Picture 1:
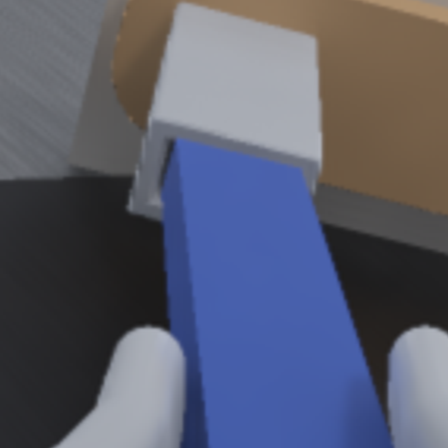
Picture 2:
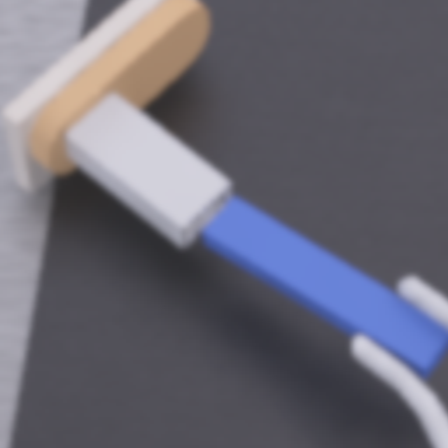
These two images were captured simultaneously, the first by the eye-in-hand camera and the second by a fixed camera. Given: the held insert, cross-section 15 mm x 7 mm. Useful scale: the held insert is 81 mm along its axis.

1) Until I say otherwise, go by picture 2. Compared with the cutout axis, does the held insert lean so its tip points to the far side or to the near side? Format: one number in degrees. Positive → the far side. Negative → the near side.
3
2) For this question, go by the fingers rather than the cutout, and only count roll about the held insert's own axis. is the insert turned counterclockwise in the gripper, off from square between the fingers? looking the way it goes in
no
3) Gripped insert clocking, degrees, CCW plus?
-16°
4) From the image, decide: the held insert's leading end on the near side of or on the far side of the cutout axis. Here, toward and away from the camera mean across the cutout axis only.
near side
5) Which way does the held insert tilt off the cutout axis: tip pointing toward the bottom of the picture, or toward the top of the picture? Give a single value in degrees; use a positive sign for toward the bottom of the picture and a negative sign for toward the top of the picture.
6
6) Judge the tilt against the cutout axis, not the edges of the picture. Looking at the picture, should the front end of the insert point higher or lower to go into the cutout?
higher
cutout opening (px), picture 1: [224, 186]
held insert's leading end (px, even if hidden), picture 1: [230, 179]
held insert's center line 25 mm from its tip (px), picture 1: [245, 255]
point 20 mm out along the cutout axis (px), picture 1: [217, 257]
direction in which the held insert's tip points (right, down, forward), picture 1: [-0.10, -0.30, 0.95]
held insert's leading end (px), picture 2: [218, 219]
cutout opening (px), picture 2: [207, 215]
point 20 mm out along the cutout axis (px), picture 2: [256, 254]
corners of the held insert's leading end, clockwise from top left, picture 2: [231, 198], [233, 208], [204, 240], [202, 230]
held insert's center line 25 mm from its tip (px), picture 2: [284, 260]
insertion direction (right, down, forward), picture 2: [-0.77, -0.56, 0.29]
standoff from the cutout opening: 4.4 mm
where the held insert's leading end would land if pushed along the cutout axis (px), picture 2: [207, 210]
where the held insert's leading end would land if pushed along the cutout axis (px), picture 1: [232, 165]
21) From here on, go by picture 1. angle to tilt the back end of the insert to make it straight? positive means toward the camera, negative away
-5°
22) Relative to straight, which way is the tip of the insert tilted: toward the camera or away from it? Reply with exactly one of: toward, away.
away
